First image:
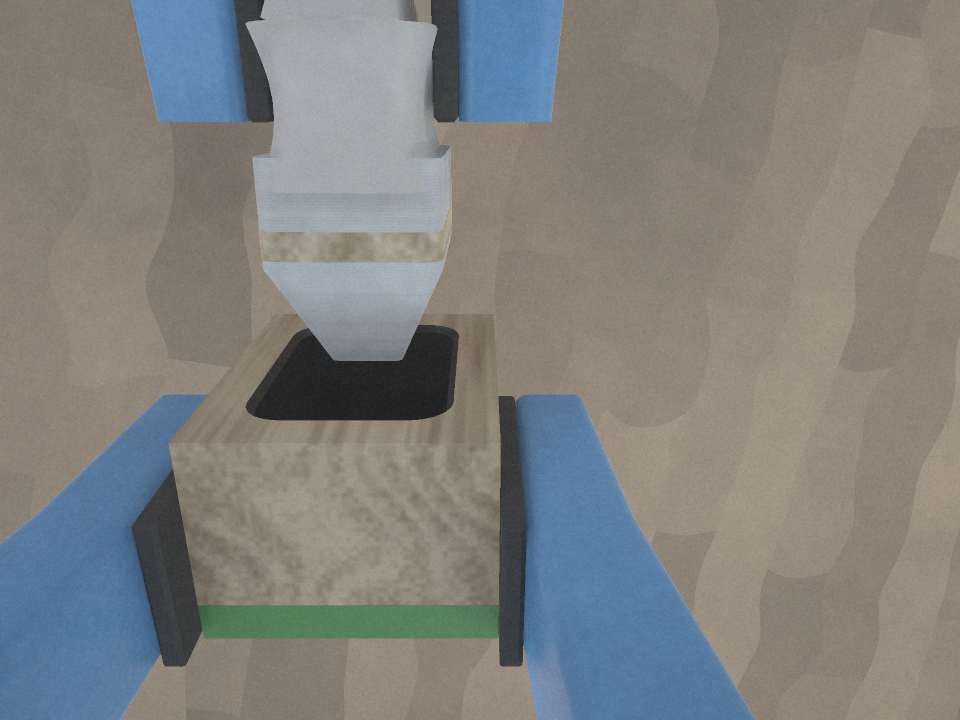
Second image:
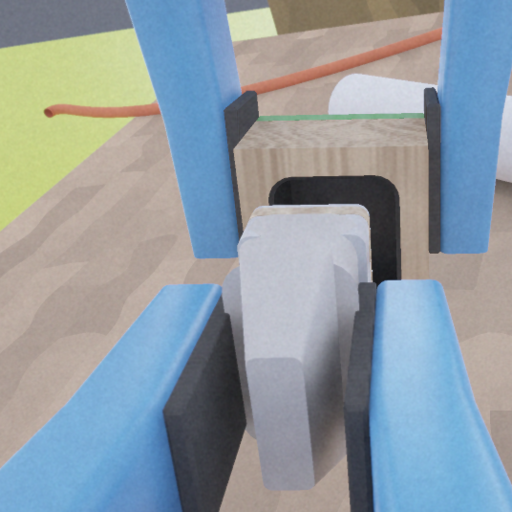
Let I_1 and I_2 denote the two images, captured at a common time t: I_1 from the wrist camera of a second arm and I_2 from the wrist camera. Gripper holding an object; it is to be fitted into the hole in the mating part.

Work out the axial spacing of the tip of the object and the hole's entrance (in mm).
4.3
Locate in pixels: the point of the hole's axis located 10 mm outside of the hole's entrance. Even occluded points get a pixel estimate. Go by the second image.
(332, 280)
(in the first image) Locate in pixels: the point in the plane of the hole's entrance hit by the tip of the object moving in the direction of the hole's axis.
(375, 377)
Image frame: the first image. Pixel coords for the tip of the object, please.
(373, 345)
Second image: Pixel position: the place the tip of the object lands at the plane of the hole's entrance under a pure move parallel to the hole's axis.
(325, 236)
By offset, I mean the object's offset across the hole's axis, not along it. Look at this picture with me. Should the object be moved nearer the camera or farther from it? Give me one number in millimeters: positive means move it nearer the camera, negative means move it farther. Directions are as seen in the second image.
-3.4 mm
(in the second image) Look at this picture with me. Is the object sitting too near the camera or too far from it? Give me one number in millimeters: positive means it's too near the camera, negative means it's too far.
+3.4 mm
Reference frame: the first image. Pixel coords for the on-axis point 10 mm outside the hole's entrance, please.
(359, 290)
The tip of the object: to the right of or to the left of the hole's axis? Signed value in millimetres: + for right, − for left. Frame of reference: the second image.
-2.9
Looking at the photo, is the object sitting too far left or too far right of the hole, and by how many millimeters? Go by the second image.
Too far left, 2.9 mm
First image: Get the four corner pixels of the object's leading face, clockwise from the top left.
(348, 331), (411, 331), (402, 361), (331, 360)
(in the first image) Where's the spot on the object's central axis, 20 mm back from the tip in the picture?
(365, 175)
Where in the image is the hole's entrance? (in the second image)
(337, 256)
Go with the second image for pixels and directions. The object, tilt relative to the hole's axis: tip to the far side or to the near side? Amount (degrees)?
3 deg to the near side
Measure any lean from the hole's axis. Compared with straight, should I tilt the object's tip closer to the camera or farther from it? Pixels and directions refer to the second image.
Farther from the camera.
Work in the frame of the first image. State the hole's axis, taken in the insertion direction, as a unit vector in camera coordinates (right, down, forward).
[0.00, 0.93, 0.37]
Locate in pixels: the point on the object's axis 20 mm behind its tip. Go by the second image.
(310, 304)
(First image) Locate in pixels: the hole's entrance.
(364, 365)
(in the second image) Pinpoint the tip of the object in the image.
(323, 245)
